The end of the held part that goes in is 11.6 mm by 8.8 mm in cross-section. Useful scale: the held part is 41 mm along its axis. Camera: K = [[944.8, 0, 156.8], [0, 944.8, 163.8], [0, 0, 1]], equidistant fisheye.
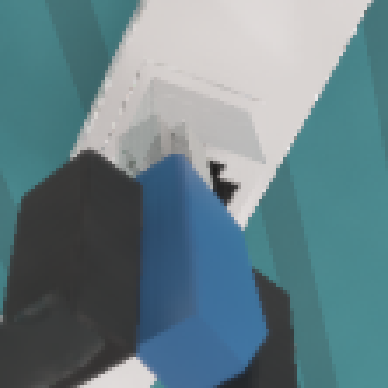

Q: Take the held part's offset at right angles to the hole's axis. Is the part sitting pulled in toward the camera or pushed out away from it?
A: Pulled in toward the camera, 8.1 mm.
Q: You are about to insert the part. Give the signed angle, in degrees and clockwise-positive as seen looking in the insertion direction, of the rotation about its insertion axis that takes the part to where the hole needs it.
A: -32°
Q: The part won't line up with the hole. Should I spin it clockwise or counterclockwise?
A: Spin it 32° counterclockwise.
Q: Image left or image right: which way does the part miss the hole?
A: Image left
